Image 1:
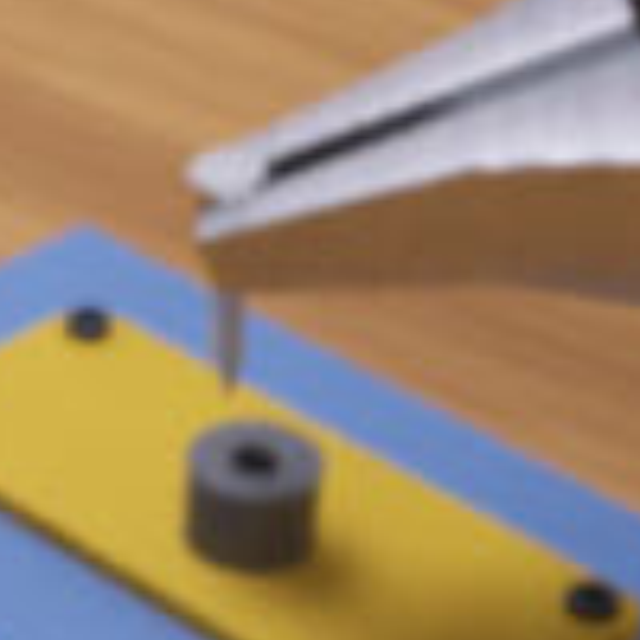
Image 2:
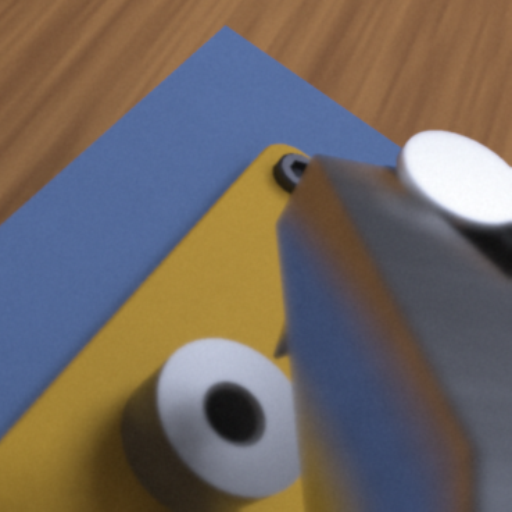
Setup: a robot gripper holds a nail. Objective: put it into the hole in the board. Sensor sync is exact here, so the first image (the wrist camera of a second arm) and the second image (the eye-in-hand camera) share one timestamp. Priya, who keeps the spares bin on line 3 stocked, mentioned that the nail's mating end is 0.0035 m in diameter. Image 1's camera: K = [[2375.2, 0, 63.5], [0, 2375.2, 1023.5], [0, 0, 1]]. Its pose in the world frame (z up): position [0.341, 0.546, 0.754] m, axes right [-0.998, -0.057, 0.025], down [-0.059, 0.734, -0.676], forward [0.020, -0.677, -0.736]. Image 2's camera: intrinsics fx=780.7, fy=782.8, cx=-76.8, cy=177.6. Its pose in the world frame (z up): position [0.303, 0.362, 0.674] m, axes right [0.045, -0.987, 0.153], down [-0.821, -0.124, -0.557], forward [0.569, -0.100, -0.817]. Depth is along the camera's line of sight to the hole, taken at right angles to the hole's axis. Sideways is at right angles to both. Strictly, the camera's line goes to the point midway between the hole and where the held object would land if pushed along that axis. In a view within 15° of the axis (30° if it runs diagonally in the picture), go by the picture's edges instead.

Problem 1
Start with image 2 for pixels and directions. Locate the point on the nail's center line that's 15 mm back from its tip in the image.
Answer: [365, 269]
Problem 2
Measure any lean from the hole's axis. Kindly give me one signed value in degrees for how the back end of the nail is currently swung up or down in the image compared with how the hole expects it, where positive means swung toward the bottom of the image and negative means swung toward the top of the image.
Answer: -5.0°
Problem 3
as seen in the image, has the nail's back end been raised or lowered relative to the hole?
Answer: it's been raised.
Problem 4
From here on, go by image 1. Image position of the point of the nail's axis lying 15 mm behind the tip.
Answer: [228, 275]
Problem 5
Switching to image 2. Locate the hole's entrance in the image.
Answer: [234, 413]
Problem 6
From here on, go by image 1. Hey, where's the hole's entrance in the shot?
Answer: [255, 458]
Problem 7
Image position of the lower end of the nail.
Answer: [228, 398]
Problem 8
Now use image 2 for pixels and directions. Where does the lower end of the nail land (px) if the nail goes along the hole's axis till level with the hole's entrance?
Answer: [242, 380]
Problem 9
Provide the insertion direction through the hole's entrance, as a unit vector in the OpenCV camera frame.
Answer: [-0.15, 0.56, 0.82]
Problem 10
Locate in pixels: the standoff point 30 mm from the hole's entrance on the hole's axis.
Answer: [453, 270]
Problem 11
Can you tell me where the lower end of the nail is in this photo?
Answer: [276, 356]
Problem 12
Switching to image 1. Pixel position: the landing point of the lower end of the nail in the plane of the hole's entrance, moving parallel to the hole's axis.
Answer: [224, 448]
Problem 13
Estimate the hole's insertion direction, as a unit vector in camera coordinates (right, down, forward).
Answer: [-0.03, 0.68, 0.74]
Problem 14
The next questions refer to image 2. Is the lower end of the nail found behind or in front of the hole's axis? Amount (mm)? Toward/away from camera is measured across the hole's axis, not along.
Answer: 3 mm behind
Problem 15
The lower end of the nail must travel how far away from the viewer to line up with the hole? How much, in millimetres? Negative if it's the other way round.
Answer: -3
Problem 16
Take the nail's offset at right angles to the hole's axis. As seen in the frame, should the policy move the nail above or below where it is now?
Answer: Below
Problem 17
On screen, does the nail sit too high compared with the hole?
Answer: Yes
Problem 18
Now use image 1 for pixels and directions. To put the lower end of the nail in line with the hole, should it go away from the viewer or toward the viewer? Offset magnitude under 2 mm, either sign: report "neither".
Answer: neither
